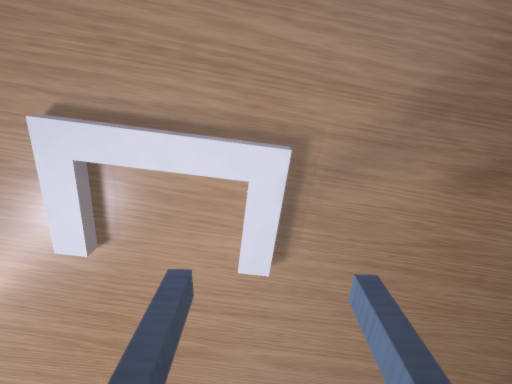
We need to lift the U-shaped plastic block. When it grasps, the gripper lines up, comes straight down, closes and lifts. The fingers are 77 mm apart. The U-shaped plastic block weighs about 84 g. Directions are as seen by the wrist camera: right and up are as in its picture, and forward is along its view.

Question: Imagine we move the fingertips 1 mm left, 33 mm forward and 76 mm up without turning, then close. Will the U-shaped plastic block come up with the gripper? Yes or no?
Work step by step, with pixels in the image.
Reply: Open fingertips: [205, 140] and [328, 144]
Their height above the table: 10 mm
Way in: a finger hits the U-shaped plastic block at [204, 152].
Answer: No
